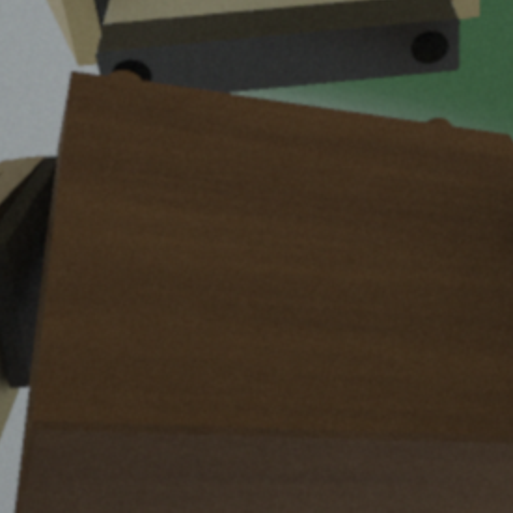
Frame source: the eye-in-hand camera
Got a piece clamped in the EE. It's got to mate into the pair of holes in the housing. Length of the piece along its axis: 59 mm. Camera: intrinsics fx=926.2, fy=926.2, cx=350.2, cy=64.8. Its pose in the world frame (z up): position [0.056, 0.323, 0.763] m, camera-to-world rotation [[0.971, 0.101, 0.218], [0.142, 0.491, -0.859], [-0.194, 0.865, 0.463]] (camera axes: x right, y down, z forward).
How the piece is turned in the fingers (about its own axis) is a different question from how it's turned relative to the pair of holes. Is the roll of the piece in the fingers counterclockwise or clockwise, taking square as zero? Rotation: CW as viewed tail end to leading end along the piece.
clockwise
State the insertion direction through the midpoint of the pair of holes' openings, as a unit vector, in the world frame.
[0.04, -1.00, -0.04]
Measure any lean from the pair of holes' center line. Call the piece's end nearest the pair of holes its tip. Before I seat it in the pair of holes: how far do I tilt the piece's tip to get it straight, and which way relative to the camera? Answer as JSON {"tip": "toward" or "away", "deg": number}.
{"tip": "toward", "deg": 4}
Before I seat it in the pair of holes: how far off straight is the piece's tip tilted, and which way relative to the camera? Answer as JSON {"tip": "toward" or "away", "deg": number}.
{"tip": "away", "deg": 4}
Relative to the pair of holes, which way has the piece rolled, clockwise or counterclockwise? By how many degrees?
clockwise, 20°
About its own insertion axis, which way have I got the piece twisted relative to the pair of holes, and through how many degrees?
Clockwise, through 20 degrees.
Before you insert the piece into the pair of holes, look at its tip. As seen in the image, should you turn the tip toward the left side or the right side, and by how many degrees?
The right side, 7 degrees
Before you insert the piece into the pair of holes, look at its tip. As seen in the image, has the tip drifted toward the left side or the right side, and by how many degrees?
The left side, 7 degrees
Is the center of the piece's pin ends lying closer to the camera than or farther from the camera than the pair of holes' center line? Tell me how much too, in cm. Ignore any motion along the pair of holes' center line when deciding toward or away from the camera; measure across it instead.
0.00 cm
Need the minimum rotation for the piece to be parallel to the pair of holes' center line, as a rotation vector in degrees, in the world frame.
[5, 0, 6]
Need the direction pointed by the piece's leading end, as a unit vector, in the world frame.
[-0.06, -1.00, 0.04]
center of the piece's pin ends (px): (286, 110)
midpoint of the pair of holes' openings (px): (282, 61)
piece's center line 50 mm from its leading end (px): (373, 401)
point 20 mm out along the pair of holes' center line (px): (287, 144)
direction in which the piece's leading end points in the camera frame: [-0.21, -0.46, 0.86]
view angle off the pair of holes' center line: 32°
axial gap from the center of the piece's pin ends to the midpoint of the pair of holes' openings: 1.24 cm
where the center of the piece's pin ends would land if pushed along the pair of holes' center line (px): (283, 61)
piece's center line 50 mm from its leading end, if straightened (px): (308, 435)
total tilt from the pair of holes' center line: 8°
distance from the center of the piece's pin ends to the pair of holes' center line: 0.02 cm
